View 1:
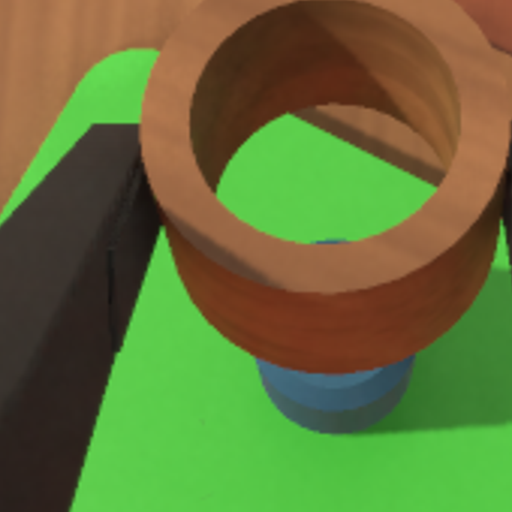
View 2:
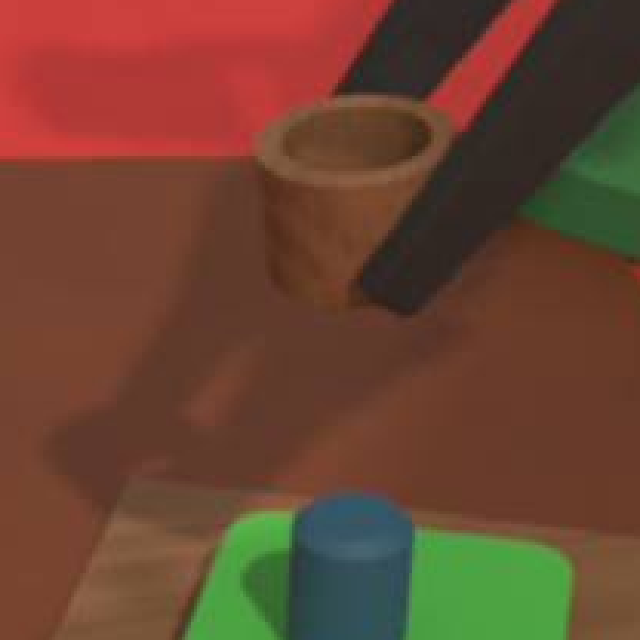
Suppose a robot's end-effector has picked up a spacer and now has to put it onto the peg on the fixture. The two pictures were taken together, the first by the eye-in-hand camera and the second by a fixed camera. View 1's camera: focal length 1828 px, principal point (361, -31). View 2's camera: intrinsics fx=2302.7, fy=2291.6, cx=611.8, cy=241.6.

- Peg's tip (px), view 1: (334, 320)
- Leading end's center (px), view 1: (334, 214)
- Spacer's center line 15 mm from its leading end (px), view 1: (327, 138)
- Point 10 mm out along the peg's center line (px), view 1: (333, 300)
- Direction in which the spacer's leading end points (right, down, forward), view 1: [0.02, 0.50, 0.86]
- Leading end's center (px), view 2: (366, 259)
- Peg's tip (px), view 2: (354, 515)
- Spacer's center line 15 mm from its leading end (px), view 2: (359, 164)
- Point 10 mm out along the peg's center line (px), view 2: (359, 456)
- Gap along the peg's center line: 41.5 mm
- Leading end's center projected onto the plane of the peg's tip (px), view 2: (348, 515)
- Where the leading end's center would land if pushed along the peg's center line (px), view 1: (337, 311)

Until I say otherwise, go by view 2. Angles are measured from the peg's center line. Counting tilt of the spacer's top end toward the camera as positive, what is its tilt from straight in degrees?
5°

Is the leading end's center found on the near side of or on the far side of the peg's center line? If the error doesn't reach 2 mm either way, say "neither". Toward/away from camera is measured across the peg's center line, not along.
neither

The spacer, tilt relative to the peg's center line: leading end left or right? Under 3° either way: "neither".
Right

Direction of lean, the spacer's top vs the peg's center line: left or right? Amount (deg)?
Left, 7°
